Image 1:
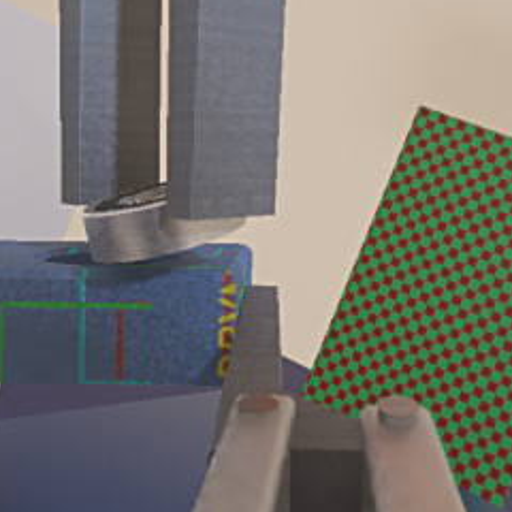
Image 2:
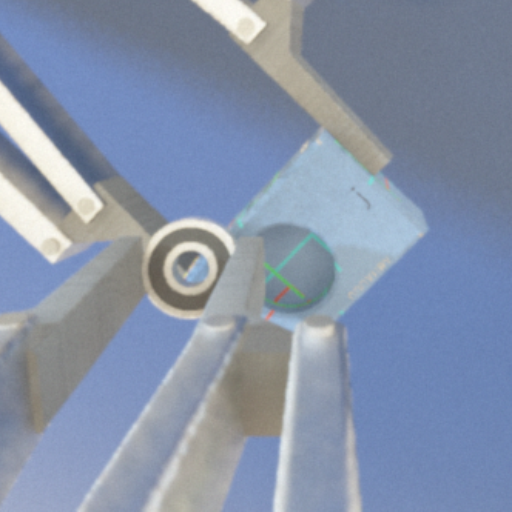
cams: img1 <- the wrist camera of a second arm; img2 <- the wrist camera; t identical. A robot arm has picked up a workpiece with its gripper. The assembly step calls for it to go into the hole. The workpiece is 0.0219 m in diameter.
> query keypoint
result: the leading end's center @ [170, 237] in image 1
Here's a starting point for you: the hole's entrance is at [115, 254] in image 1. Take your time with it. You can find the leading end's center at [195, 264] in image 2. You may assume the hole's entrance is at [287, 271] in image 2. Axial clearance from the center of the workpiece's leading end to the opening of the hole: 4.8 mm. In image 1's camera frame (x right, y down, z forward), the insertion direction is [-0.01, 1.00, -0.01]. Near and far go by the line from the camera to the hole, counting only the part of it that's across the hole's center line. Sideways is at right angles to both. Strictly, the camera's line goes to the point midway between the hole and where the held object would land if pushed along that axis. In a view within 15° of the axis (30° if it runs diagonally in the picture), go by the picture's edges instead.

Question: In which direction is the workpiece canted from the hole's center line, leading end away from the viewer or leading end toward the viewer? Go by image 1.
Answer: Away
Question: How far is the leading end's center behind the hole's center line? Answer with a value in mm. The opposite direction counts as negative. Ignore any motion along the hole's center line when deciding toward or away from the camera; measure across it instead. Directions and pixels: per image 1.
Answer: -19.5
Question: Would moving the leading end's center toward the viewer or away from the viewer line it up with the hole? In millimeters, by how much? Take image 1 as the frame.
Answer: 19.5 mm away
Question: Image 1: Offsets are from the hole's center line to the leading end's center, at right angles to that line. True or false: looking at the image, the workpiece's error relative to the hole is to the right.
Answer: True
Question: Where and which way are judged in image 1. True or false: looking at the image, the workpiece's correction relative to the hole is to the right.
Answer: False
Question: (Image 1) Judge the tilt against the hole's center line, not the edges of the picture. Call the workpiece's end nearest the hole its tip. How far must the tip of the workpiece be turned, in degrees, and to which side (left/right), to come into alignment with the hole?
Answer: 14 degrees, left
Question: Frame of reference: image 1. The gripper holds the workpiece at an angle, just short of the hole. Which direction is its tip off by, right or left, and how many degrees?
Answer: Right, 14 degrees
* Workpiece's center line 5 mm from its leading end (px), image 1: [162, 203]
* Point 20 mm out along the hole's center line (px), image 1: [117, 128]
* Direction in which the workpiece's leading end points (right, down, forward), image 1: [0.21, 0.97, 0.10]
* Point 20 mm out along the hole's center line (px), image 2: [278, 309]
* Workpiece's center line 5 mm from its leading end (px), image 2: [191, 267]
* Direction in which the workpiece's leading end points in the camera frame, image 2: [-0.05, 0.04, 1.00]
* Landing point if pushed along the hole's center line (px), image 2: [200, 256]
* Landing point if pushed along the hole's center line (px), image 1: [169, 272]
